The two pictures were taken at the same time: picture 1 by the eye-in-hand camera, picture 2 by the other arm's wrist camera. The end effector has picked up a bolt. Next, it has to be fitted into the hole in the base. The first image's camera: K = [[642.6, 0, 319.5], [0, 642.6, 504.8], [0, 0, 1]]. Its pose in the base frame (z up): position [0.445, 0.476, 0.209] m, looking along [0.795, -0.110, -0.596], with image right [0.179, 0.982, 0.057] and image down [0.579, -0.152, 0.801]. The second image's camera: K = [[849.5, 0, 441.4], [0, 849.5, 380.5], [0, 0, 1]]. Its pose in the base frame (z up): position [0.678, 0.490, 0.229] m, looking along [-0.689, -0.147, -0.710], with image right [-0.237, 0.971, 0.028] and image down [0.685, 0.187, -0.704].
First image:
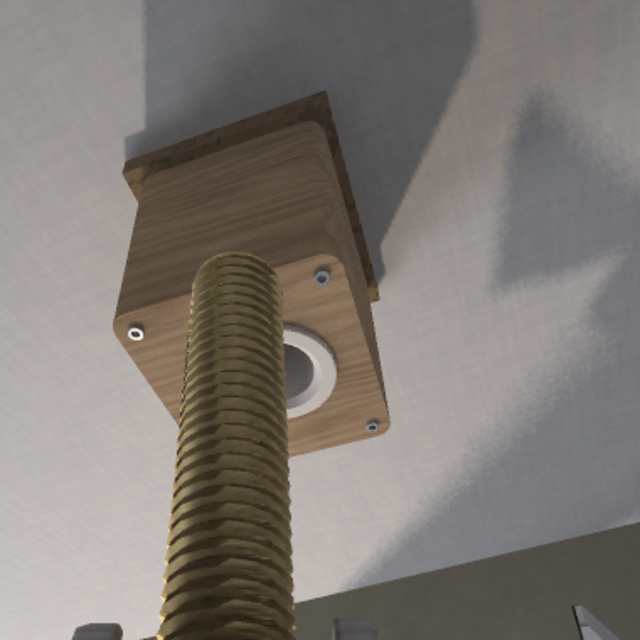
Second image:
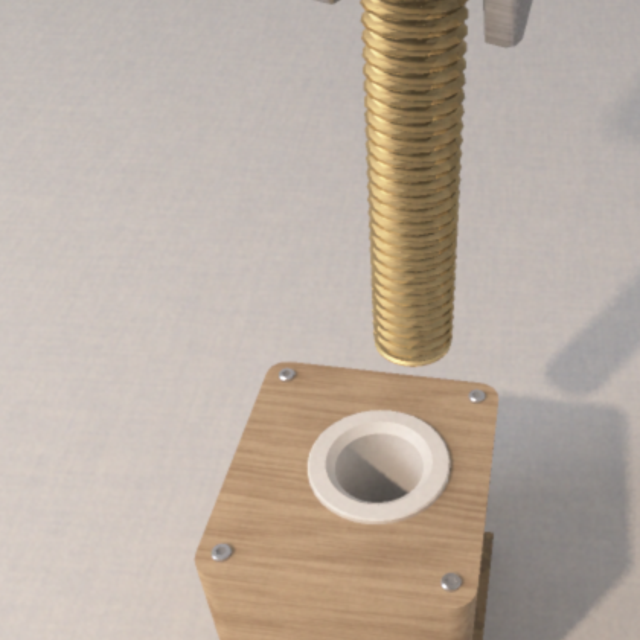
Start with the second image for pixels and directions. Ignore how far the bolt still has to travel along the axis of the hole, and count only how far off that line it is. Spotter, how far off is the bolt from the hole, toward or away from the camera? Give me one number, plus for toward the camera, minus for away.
-32.3 mm
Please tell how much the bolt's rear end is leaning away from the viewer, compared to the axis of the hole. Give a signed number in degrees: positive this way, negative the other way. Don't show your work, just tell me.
0
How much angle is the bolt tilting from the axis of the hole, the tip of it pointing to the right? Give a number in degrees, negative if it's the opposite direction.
0
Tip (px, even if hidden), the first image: [238, 289]
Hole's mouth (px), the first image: [276, 377]
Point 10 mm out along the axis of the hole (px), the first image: [277, 404]
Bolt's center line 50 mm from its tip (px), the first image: [232, 461]
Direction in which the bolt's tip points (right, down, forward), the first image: [-0.06, -0.80, 0.60]
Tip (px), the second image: [413, 341]
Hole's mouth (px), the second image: [379, 461]
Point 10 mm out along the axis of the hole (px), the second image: [378, 432]
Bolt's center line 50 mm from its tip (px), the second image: [413, 164]
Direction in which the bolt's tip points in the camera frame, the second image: [-0.03, 0.70, 0.71]
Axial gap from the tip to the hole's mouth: 7.3 mm
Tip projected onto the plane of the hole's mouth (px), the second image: [412, 362]
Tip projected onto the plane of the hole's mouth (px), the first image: [238, 270]
